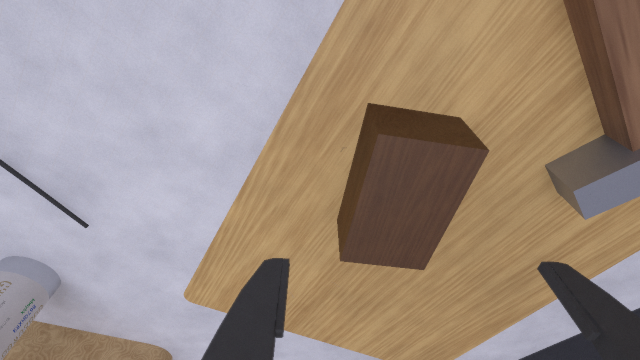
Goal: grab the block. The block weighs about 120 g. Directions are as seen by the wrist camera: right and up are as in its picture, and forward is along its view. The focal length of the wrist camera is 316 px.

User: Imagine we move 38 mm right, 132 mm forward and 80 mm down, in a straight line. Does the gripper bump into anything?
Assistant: No.

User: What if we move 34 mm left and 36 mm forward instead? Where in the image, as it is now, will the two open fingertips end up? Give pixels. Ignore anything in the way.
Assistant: (225, 242) and (416, 244)

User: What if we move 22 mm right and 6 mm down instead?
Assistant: (351, 278) and (598, 280)

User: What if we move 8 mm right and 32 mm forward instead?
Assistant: (314, 243) and (509, 246)

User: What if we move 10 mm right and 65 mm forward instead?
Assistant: (318, 231) and (477, 234)

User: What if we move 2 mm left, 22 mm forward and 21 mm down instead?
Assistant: (290, 297) and (499, 299)

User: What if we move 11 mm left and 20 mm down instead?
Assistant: (259, 316) and (508, 318)

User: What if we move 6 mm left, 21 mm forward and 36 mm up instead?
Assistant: (279, 165) and (490, 169)

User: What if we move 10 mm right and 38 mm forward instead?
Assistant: (318, 241) and (506, 244)
